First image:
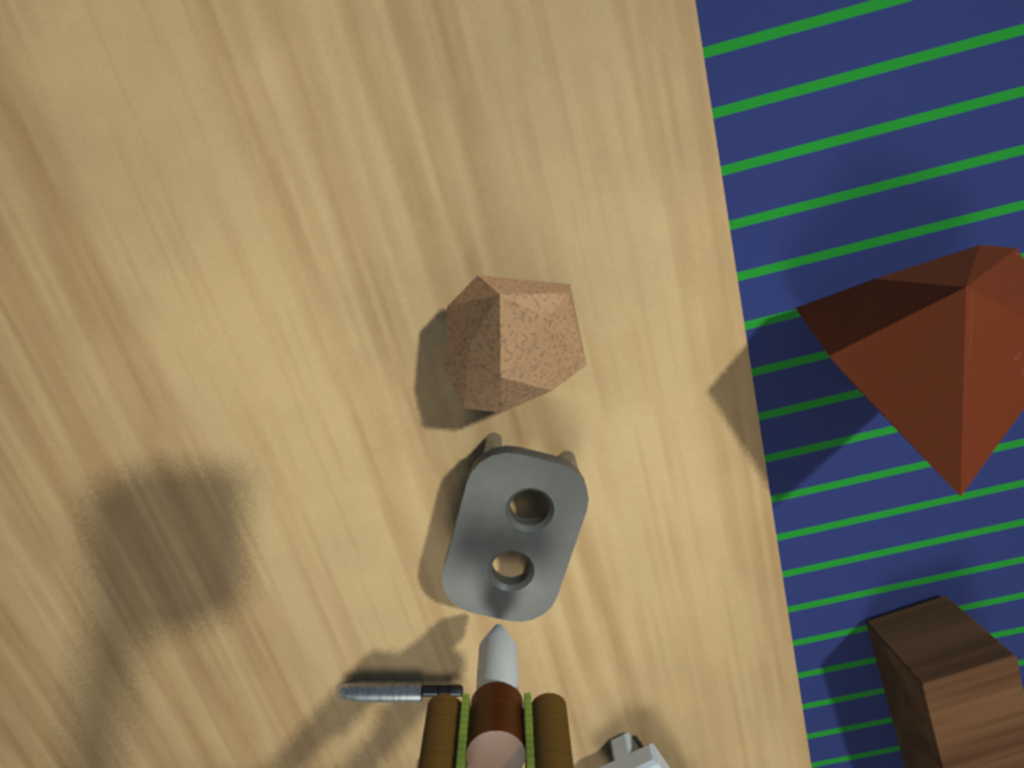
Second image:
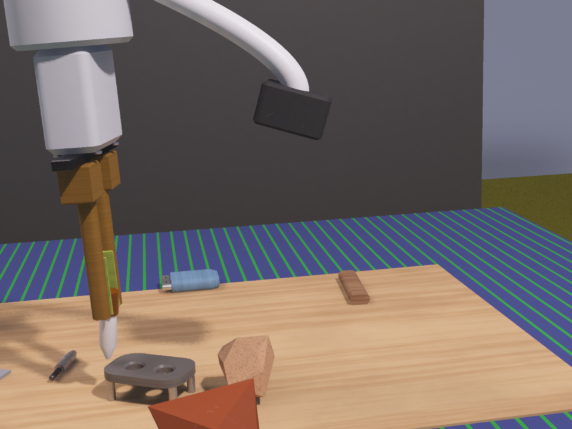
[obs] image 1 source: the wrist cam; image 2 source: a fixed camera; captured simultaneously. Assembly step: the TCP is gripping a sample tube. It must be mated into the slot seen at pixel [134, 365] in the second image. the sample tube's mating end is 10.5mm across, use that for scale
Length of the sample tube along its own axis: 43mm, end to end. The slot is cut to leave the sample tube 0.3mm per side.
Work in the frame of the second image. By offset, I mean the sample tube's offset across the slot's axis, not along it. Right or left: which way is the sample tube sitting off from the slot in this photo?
left
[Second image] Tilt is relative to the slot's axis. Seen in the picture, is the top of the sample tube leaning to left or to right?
right
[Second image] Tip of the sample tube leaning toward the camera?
No
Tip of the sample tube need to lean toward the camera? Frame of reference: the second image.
Yes
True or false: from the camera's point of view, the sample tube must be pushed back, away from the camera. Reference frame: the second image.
False
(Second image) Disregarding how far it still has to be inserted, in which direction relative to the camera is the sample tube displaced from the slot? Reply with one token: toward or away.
away
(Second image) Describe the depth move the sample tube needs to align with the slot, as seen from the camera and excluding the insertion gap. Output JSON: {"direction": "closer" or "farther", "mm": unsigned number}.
{"direction": "closer", "mm": 8.5}
